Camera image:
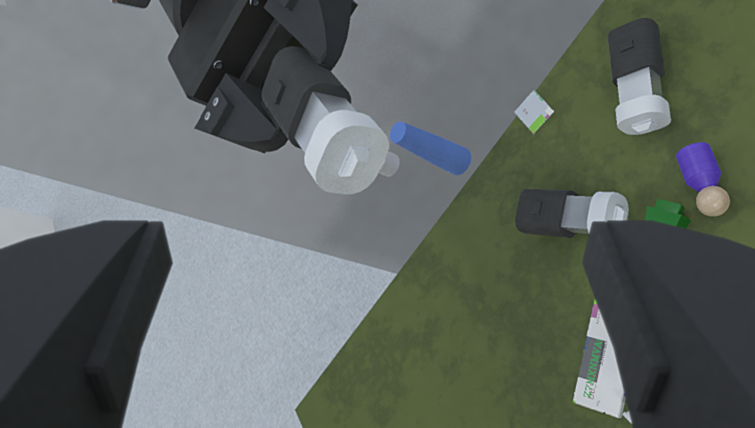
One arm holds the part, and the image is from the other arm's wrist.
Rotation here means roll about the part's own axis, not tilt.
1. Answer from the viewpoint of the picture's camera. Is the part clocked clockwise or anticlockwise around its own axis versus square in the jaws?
Anticlockwise
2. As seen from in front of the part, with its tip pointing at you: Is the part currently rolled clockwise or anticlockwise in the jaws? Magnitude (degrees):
Anticlockwise, 12°
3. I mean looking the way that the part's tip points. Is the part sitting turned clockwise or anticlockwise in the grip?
Clockwise
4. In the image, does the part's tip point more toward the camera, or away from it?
Toward
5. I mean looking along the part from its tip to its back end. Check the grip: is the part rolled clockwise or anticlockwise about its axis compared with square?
Anticlockwise
